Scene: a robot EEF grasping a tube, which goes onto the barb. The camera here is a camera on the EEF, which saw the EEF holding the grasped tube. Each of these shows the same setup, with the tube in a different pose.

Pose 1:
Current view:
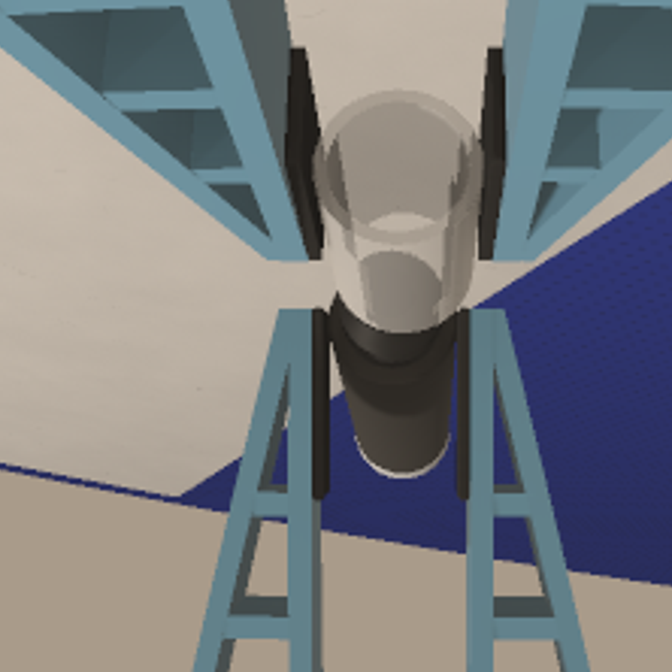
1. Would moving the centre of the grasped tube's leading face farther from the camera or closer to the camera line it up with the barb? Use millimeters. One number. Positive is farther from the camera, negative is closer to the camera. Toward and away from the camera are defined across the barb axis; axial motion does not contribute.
0.3
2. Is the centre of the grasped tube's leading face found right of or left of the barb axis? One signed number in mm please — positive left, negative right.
-2.1
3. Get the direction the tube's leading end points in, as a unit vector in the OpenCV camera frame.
[0.00, 0.26, 0.97]
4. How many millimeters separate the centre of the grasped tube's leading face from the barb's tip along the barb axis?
11.5 mm

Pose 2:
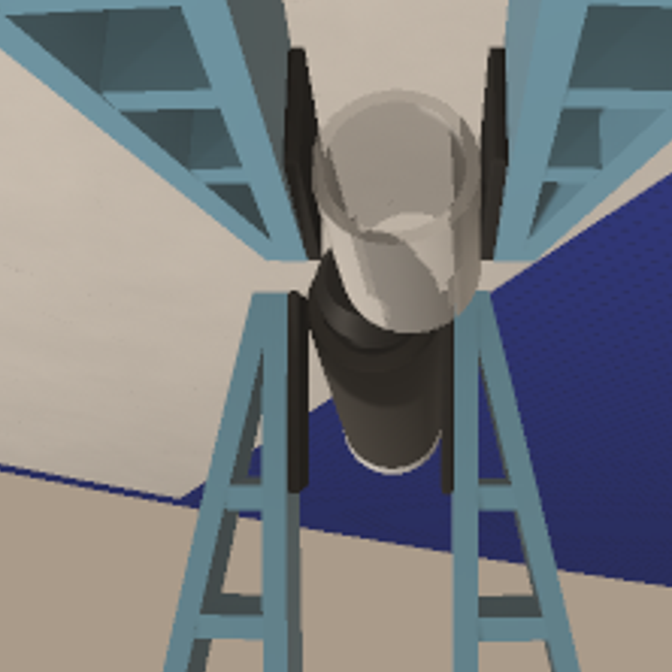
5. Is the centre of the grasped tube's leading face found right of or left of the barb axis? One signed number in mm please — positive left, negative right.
-6.0
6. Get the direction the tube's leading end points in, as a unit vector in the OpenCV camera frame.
[0.04, 0.26, 0.97]
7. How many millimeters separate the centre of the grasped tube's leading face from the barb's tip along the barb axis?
2.1 mm

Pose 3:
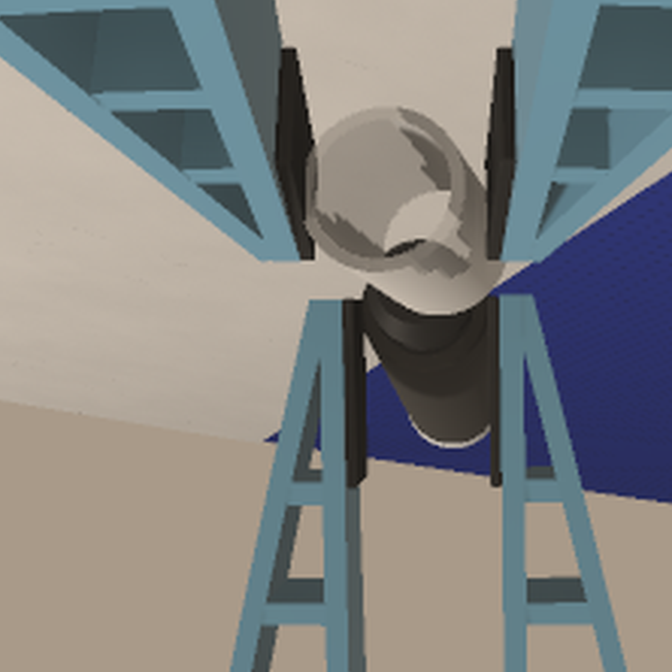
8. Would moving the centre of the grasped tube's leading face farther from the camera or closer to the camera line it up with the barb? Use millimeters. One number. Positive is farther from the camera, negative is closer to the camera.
-0.8
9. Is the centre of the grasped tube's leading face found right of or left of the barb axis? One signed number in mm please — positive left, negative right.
-4.5
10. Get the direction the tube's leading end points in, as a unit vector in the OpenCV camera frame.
[0.21, 0.10, 0.97]
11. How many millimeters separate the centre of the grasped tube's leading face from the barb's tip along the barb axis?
11.6 mm

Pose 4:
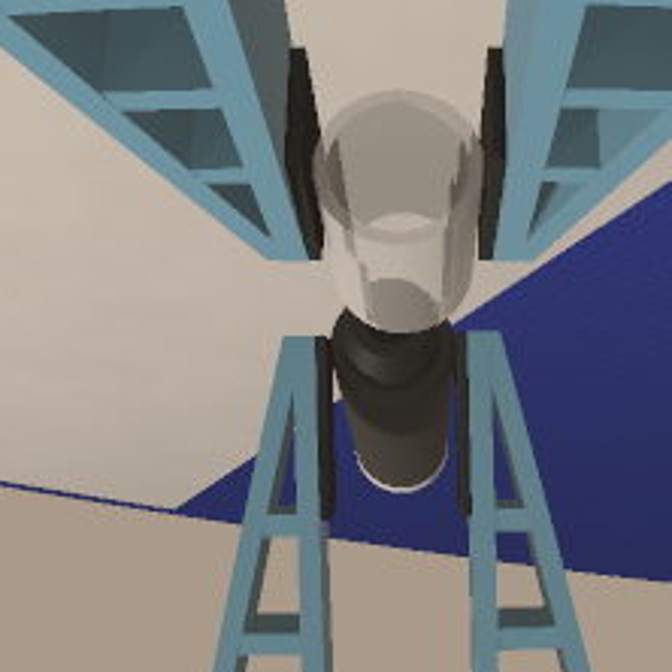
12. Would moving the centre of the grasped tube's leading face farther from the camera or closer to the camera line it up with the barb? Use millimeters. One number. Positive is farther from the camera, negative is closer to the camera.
-1.3
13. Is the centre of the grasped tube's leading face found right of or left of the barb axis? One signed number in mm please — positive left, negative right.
-2.4
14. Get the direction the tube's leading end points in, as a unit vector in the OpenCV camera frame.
[0.00, 0.26, 0.97]
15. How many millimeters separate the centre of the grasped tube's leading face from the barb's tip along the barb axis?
19.2 mm

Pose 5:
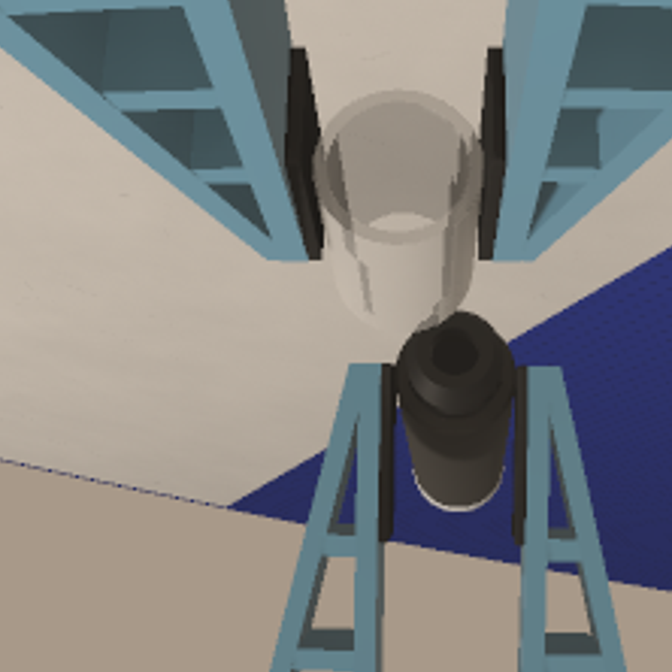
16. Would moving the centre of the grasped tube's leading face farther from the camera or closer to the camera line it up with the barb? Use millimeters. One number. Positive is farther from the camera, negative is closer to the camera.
-5.1
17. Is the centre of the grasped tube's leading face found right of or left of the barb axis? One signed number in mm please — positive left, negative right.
6.4
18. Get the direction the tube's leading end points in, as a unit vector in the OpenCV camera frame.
[0.00, 0.26, 0.97]
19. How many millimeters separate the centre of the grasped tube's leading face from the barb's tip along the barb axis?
26.0 mm

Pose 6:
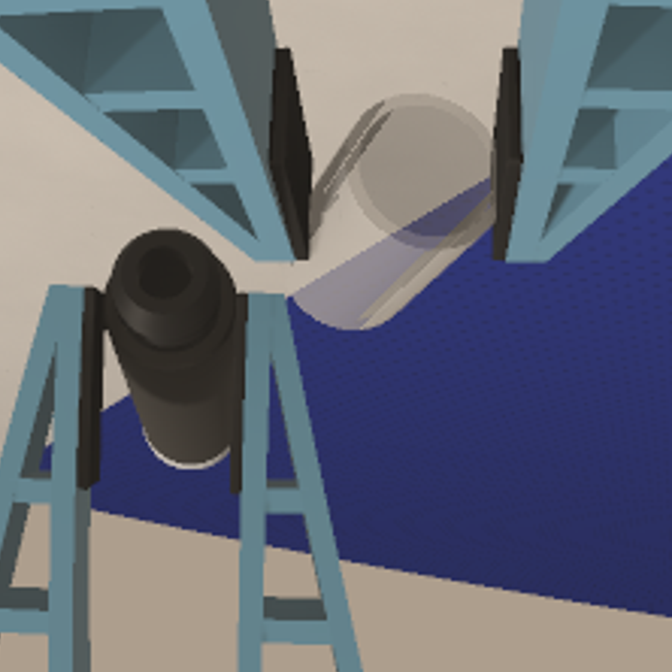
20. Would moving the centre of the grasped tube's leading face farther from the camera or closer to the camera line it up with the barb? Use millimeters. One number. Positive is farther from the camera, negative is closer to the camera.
-0.9
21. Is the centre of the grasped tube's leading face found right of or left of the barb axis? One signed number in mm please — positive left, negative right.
-25.3
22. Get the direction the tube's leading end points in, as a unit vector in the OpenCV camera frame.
[-0.33, 0.23, 0.92]
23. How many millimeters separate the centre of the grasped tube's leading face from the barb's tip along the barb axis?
3.7 mm

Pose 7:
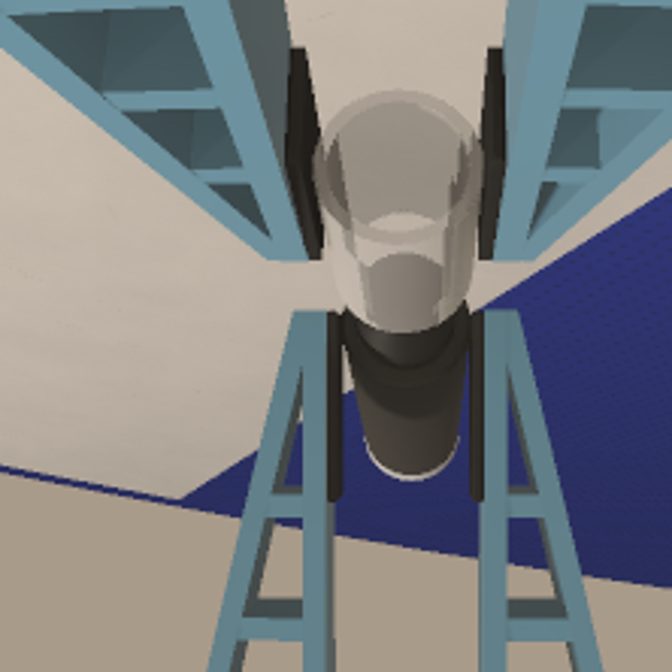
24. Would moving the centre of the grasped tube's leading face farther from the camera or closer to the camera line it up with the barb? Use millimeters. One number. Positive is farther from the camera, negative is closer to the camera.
0.0
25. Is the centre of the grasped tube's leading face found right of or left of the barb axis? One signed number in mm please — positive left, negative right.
0.0
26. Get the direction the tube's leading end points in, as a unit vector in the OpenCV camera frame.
[0.00, 0.26, 0.97]
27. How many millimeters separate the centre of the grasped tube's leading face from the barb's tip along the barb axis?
11.9 mm

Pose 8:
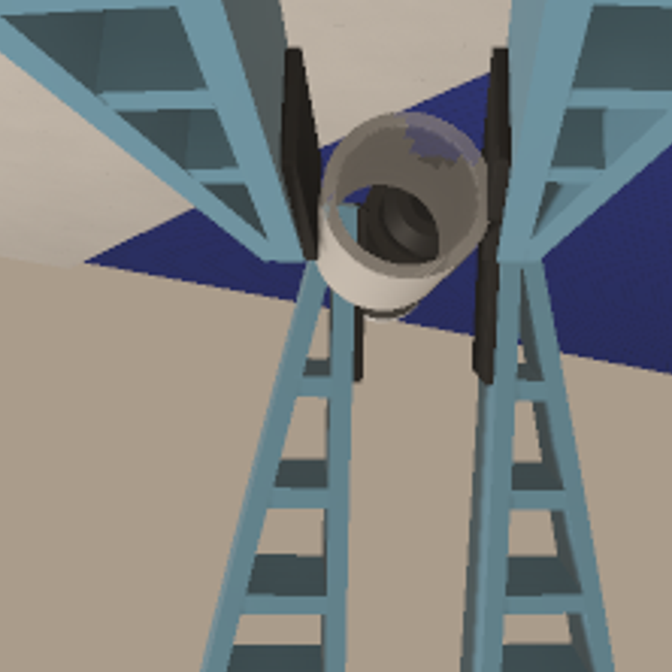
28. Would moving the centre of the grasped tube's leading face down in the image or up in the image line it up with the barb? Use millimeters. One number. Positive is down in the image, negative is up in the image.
-10.7
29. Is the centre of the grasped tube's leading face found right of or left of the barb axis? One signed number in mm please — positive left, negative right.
10.4
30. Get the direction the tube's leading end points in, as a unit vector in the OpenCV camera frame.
[-0.12, 0.05, 0.99]
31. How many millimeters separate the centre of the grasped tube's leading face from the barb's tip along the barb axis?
Can't tell exactly from nearly end-on: about 10 to 30 mm. A side view would settle it.
